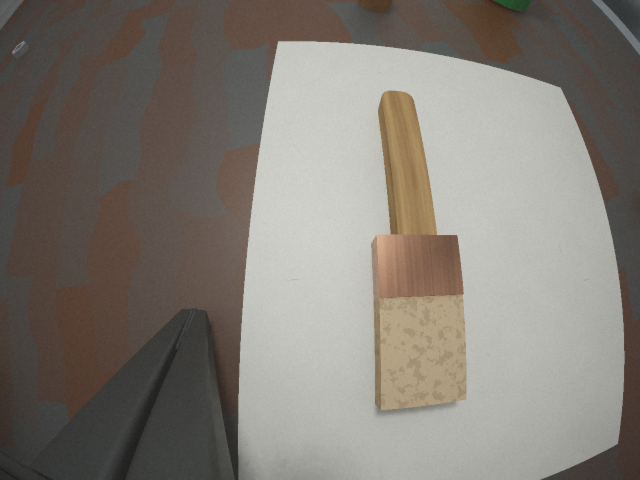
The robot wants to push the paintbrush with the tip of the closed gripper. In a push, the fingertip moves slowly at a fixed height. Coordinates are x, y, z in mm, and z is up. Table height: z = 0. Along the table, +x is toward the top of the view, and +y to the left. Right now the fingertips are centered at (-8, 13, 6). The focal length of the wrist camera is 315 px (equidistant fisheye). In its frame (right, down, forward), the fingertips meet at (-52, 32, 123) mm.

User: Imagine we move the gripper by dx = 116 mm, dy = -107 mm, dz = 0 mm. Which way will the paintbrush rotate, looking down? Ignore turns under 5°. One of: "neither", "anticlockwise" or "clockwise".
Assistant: clockwise
